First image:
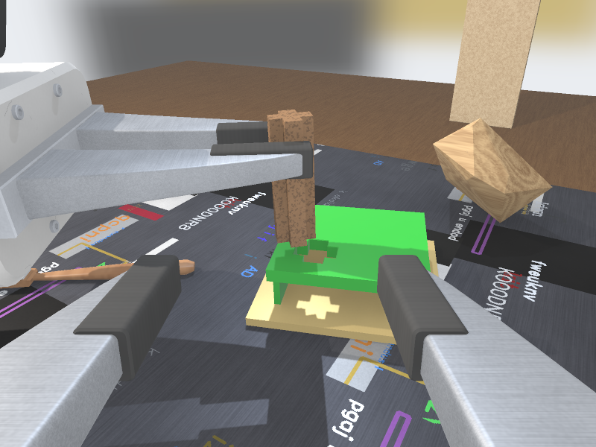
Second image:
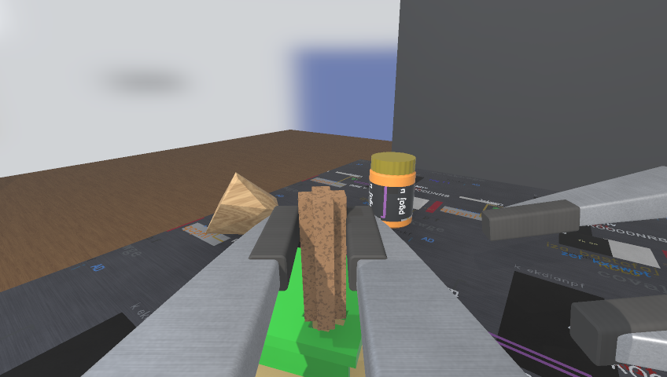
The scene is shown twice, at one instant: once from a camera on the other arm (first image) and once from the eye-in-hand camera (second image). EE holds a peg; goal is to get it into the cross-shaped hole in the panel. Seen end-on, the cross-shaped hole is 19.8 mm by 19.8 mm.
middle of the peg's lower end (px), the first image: (295, 236)
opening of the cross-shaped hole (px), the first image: (315, 250)
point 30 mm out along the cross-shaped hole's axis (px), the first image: (315, 191)
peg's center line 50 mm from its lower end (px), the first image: (290, 129)
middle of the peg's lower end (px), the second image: (324, 313)
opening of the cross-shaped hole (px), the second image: (325, 313)
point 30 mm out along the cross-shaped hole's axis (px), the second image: (324, 257)
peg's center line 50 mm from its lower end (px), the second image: (322, 208)
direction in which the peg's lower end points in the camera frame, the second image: [0.01, 0.94, 0.34]
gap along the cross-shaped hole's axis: 8 mm
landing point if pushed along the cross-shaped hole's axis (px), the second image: (325, 328)
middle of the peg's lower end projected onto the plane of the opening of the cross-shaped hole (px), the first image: (295, 251)

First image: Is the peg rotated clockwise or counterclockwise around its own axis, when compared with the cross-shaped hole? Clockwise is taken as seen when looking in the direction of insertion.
counterclockwise

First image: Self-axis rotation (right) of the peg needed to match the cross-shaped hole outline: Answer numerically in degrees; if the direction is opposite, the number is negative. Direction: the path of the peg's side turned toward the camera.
-22

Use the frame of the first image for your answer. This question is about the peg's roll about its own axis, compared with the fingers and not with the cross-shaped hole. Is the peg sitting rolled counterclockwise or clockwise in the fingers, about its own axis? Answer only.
counterclockwise

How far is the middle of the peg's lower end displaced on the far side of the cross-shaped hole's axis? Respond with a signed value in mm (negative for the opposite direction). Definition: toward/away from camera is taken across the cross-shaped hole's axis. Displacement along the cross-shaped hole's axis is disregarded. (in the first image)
-1

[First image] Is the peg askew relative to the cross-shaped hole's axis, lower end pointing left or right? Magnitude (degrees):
right, 1°

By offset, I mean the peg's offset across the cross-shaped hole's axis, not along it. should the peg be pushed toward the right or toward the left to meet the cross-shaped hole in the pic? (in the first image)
toward the right

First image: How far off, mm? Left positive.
9 mm

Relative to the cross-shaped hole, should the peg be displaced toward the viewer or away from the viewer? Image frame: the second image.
Away from the viewer

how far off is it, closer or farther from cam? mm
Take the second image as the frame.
closer, 9 mm
